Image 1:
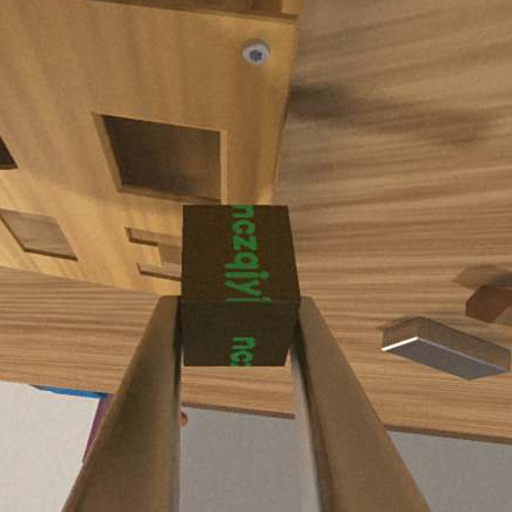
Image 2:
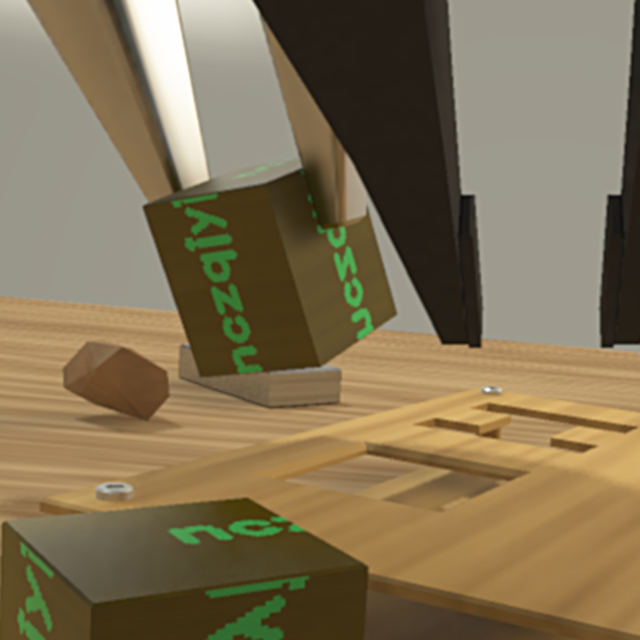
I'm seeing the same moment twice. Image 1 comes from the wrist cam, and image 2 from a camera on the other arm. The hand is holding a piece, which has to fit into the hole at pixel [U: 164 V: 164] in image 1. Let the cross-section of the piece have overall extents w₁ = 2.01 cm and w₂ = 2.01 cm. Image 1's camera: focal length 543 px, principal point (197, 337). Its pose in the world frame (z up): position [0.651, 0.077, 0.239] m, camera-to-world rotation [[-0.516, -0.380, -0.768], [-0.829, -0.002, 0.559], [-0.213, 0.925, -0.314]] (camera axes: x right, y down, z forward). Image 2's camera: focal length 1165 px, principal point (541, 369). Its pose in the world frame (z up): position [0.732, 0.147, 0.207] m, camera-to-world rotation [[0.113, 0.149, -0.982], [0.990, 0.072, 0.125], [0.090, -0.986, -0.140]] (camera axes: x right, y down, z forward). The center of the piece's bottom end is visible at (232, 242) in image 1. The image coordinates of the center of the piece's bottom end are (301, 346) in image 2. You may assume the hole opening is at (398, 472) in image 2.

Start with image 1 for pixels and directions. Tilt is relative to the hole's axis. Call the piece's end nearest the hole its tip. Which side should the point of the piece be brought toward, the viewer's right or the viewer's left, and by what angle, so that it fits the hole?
The viewer's right, 9.3°
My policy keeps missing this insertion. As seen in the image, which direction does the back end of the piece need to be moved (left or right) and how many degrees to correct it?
Left, 9.3 degrees
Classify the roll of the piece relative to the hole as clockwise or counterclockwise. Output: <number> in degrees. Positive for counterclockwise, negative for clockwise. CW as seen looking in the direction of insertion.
-1.4
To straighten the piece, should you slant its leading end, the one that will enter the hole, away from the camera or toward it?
toward
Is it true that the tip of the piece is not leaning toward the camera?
Yes
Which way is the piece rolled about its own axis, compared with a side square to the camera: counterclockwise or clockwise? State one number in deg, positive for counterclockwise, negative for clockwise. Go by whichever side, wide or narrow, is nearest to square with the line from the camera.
-5.5
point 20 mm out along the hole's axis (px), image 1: (142, 245)
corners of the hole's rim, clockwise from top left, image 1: (98, 116), (219, 134), (220, 205), (121, 189)
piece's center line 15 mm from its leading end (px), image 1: (235, 297)
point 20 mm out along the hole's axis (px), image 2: (409, 324)
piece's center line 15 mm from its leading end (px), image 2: (269, 242)
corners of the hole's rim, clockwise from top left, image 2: (268, 473), (367, 444), (518, 472), (436, 507)
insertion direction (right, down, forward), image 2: [-0.09, 0.99, 0.14]
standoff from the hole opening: 14.7 mm
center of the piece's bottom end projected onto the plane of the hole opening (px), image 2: (295, 449)
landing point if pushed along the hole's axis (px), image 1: (245, 182)
